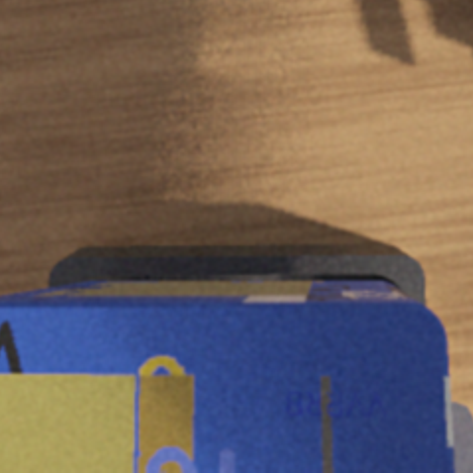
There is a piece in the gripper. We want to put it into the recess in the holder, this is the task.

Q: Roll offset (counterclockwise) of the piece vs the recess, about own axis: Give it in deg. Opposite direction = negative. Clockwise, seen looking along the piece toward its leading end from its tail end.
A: 0

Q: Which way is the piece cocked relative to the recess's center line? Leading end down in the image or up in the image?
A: Down

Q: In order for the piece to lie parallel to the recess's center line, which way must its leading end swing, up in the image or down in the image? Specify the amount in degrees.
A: 5° up

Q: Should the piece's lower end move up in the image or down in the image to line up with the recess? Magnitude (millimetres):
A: 3.0 mm down

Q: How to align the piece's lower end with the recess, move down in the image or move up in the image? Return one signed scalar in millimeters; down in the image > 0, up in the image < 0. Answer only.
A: 3.0
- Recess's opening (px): (237, 409)
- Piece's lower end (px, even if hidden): (234, 412)
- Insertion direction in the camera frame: [0.01, 0.14, 0.99]
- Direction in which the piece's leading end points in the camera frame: [0.10, 0.24, 0.97]
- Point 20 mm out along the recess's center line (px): (237, 445)
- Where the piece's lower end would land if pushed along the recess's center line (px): (235, 390)
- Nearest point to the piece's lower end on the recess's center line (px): (237, 433)
